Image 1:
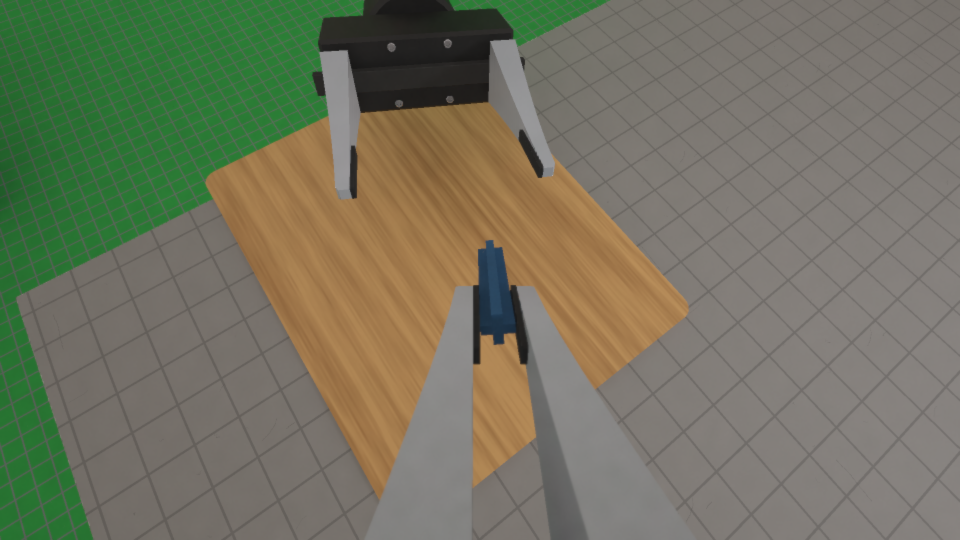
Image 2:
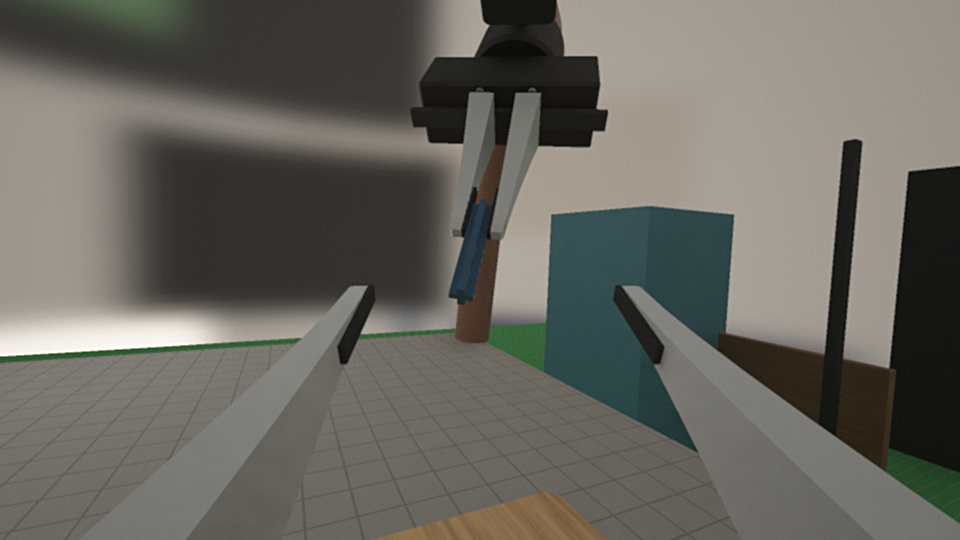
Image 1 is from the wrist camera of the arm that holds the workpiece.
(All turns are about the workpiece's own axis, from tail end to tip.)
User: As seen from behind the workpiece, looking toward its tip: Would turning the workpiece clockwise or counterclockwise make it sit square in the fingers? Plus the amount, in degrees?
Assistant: Clockwise, 5 deg
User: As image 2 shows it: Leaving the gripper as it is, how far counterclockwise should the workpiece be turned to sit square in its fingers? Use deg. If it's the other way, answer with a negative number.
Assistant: 5
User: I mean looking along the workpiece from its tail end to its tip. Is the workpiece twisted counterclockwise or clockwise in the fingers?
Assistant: Counterclockwise
